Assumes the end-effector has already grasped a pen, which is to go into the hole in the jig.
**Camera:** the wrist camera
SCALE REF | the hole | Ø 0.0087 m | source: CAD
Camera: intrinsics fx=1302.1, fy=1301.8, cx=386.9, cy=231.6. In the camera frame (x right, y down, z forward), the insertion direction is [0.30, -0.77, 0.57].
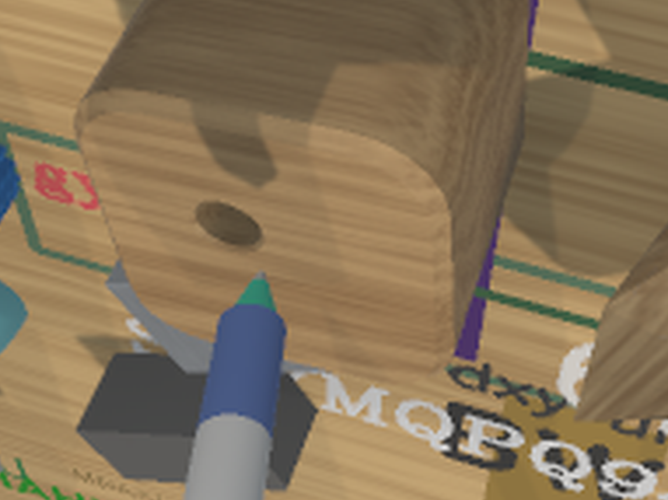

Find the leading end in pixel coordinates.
(261, 272)

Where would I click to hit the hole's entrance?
(226, 227)

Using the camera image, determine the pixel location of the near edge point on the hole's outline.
(233, 209)

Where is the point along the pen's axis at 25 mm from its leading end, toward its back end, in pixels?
(232, 443)

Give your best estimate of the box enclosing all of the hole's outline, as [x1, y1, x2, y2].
[192, 203, 259, 249]

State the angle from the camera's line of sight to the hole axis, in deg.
58 deg

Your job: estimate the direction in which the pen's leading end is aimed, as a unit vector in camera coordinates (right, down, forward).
[0.04, -0.64, 0.77]

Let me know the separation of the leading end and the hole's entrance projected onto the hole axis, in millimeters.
9.7 mm

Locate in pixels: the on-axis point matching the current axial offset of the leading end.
(195, 290)

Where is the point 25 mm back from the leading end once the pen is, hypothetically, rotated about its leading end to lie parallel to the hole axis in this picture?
(174, 465)

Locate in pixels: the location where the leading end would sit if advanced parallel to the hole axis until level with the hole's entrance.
(291, 207)

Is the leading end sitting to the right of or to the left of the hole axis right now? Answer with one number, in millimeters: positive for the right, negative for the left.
6.0

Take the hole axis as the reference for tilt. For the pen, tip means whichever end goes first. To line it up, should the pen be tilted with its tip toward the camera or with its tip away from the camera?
Tilt it 18° with its tip toward the camera.

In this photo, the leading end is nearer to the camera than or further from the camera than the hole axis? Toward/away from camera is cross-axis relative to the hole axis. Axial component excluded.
nearer

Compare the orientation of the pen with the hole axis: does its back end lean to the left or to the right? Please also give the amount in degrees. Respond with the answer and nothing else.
right, 9 deg

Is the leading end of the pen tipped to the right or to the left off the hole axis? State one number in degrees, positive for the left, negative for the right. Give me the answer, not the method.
9

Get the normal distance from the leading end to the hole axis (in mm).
11.6 mm
